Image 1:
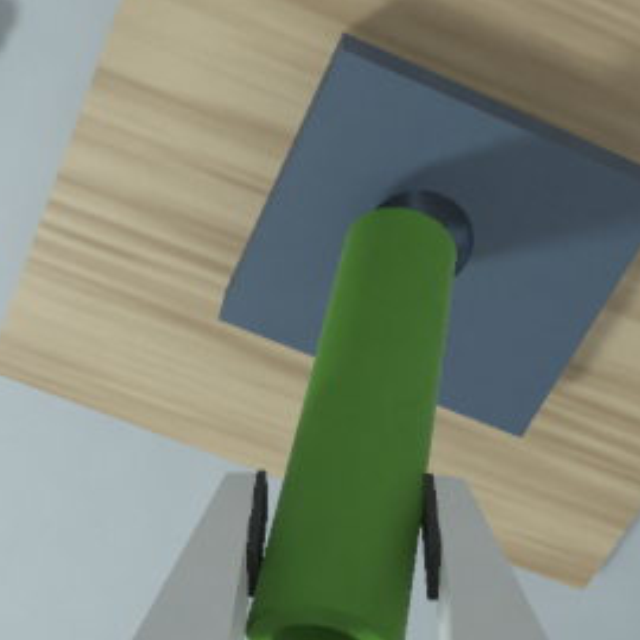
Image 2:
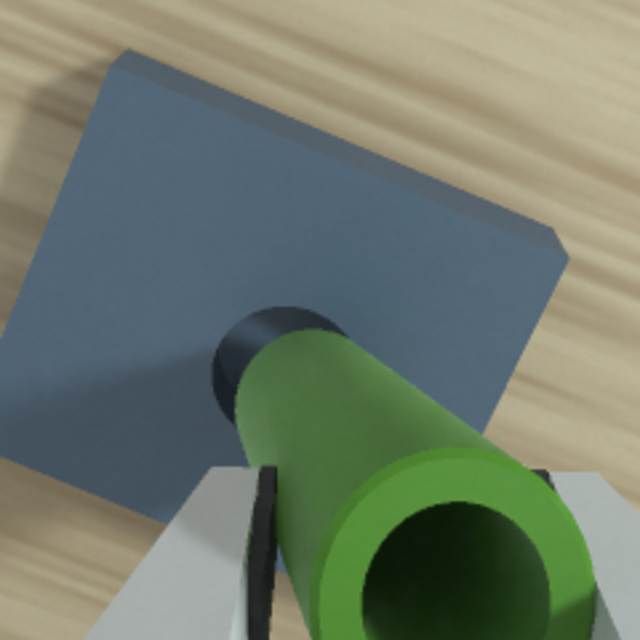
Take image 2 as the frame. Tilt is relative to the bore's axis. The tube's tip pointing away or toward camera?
away

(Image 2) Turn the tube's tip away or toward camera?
toward

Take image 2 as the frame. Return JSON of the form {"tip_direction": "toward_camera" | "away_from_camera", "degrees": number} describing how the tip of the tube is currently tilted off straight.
{"tip_direction": "away_from_camera", "degrees": 18}

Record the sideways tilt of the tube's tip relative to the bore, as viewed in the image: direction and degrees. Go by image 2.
Left, 8°

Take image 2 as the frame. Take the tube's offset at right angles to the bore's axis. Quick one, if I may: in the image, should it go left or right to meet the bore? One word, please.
left

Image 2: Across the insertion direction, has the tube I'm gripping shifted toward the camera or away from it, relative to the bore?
It has shifted away from the camera.

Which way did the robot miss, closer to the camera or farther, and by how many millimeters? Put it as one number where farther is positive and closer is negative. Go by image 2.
+1.0 mm

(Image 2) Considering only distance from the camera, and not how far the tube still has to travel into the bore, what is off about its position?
It is too far from the camera
